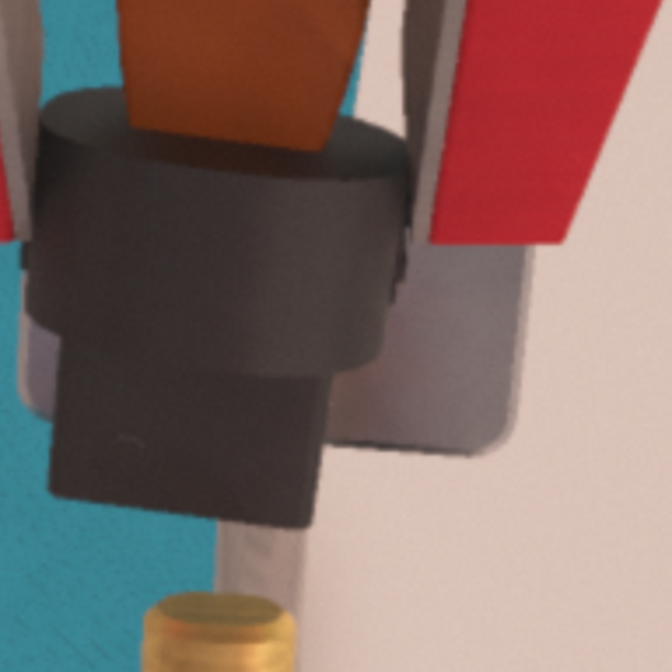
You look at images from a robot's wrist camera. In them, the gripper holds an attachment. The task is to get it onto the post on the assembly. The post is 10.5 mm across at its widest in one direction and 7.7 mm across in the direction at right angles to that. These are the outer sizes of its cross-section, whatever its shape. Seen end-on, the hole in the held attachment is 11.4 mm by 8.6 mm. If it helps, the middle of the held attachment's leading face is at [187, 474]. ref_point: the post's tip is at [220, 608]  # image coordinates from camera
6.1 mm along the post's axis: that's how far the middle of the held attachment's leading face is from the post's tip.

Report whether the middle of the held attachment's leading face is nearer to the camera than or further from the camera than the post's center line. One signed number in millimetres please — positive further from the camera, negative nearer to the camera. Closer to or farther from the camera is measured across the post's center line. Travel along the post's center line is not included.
10.3

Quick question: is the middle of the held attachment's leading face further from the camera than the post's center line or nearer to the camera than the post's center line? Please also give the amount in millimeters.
10.3 mm further

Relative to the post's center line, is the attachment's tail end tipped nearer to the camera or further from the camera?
Nearer

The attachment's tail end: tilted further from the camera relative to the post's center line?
No

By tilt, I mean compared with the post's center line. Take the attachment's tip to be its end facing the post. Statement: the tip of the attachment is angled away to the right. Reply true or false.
false

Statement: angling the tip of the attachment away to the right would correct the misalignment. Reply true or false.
true

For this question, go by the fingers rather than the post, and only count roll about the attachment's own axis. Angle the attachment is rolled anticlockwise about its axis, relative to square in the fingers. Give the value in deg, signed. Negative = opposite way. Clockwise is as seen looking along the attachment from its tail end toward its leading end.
-4

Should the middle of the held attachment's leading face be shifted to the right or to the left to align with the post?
Right

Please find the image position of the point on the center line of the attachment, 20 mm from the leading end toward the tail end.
[219, 206]

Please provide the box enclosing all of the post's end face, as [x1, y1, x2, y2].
[158, 591, 282, 625]

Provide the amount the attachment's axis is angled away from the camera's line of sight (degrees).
68

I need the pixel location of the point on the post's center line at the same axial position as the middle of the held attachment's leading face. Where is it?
[224, 524]

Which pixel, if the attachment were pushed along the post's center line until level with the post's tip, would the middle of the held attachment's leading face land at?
[184, 554]
